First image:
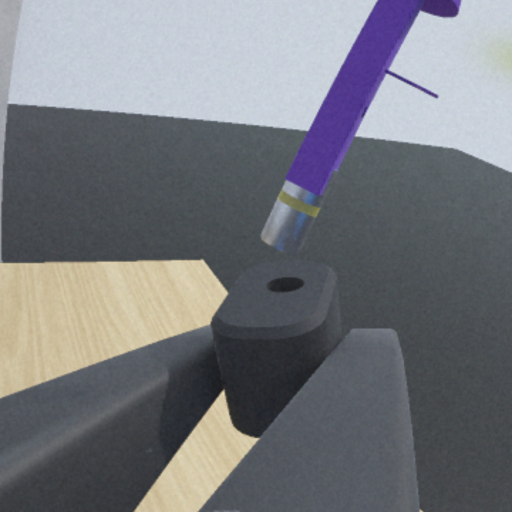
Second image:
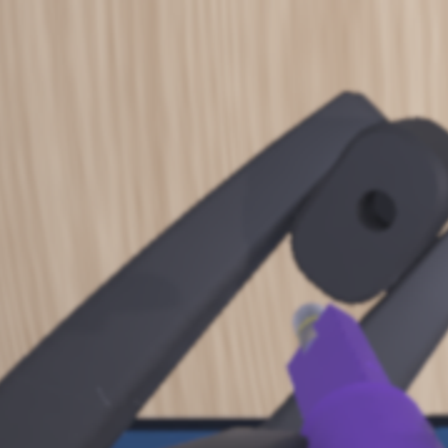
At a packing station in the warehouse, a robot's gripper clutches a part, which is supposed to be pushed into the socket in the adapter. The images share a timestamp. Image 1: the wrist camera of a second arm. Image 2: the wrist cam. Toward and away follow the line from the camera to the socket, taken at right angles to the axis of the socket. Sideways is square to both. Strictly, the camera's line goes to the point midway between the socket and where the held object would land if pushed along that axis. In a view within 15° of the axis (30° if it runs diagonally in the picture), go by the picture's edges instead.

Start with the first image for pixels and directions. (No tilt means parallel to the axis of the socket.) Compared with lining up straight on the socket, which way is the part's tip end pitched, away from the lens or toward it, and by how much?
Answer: Toward the lens, 5.9°
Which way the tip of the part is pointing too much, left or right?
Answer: It points too much to the left.
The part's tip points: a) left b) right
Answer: a
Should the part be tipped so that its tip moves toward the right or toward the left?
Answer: Its tip should move toward the right.
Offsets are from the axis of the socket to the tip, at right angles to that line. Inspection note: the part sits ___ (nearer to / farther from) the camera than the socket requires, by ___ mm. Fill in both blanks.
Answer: Nearer to, 13.2 mm
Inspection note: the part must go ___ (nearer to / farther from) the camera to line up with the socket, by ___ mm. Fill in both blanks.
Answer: Farther from, 13.2 mm
